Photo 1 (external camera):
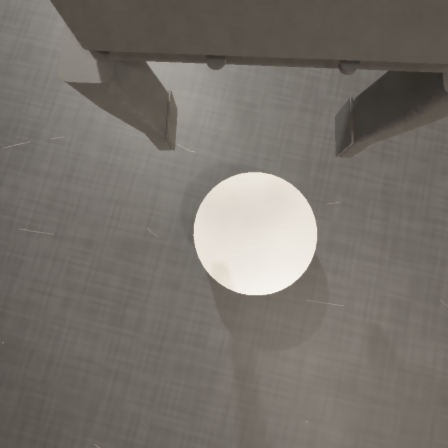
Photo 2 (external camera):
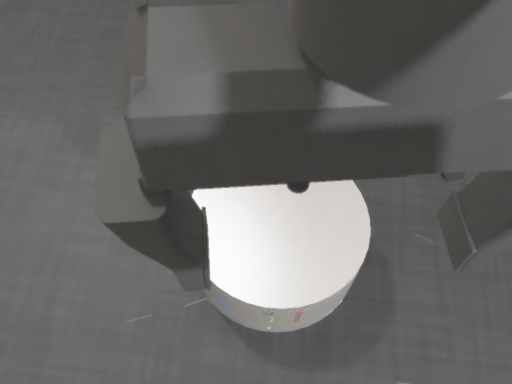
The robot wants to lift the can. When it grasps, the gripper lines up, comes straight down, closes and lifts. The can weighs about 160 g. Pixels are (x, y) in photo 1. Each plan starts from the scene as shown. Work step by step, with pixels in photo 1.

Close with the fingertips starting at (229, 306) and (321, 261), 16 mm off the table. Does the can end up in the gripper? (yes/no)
Way in: clear.
The fingers overlap it by 19 mm from their tips.
They meet a corner or a slope.
That's too steep for friction to hold.
Answer: no

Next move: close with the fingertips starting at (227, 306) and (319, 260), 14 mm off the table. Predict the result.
Way in: clear.
The fingers overlap it by 21 mm from their tips.
They meet a corner or a slope.
That's too steep for friction to hold.
Answer: It slips out as the fingers close.
